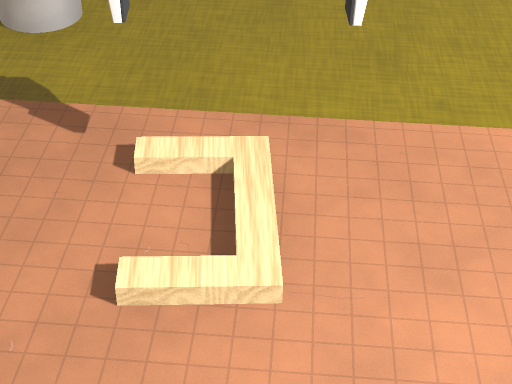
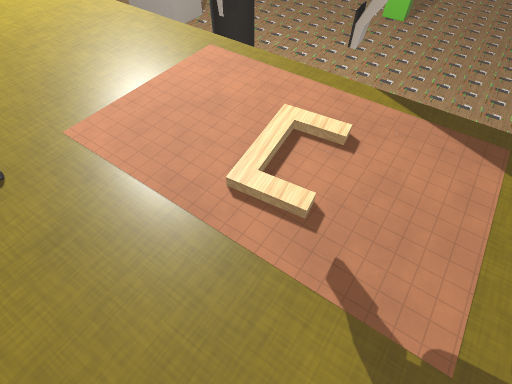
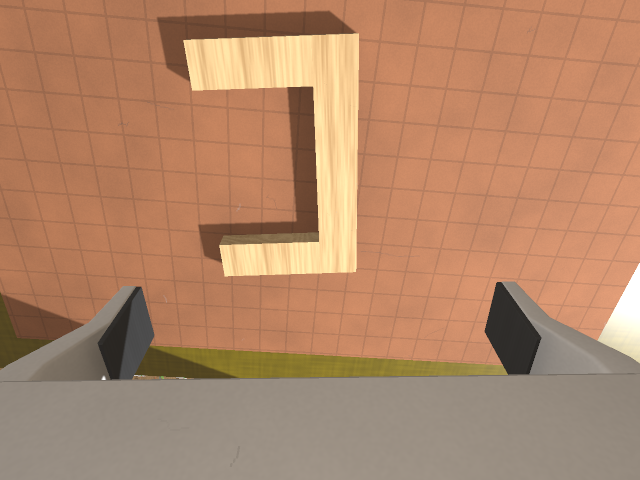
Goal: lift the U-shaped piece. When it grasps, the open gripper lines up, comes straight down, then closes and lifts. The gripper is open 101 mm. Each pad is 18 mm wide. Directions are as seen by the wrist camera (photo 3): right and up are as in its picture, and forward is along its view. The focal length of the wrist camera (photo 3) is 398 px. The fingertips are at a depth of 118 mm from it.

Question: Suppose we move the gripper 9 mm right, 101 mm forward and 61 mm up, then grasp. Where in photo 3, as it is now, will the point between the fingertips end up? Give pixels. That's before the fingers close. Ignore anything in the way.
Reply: (335, 166)

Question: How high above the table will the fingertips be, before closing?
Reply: 8 mm

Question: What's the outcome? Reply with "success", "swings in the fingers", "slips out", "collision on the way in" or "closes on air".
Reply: success

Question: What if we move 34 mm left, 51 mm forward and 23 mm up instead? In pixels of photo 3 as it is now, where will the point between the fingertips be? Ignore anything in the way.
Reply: (240, 233)

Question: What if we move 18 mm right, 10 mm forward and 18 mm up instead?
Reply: (375, 247)

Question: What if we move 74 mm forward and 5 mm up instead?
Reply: (319, 272)

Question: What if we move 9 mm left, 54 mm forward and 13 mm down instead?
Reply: (297, 318)
